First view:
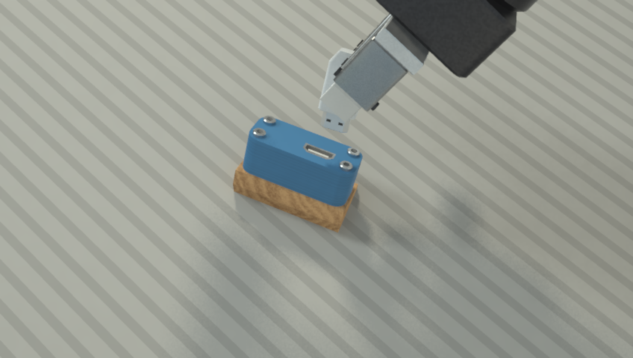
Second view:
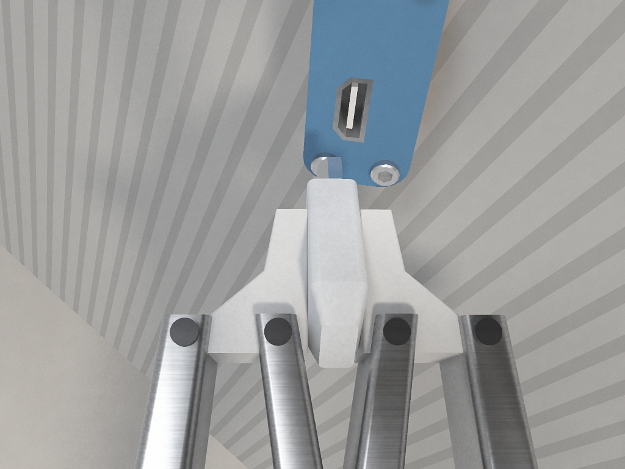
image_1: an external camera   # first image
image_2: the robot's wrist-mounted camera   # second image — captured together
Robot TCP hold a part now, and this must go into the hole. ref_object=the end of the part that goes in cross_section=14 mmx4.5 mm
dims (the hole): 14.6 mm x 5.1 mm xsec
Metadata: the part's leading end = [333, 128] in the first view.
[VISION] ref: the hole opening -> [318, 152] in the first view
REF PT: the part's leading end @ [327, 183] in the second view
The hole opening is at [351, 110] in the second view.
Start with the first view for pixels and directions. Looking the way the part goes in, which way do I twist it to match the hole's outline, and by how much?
Clockwise, 2°
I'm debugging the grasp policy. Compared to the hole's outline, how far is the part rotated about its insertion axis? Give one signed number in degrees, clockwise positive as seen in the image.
-2°
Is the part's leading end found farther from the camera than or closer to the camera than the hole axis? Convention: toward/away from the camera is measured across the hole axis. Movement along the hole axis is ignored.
closer
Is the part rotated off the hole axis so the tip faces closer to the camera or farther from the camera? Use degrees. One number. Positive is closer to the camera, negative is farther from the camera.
8
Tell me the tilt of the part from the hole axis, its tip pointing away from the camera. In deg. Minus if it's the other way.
-8
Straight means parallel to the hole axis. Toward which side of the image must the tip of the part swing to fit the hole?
Left
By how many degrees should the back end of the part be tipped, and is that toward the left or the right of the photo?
2°, toward the right.
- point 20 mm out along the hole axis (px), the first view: [327, 120]
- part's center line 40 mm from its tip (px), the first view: [352, 52]
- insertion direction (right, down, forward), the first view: [-0.22, 0.78, 0.59]
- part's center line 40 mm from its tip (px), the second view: [337, 347]
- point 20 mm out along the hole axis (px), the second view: [343, 172]
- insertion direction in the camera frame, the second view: [0.12, -0.74, 0.66]
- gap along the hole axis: 19 mm
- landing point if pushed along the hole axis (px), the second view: [336, 125]
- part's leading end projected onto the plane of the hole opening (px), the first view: [325, 158]
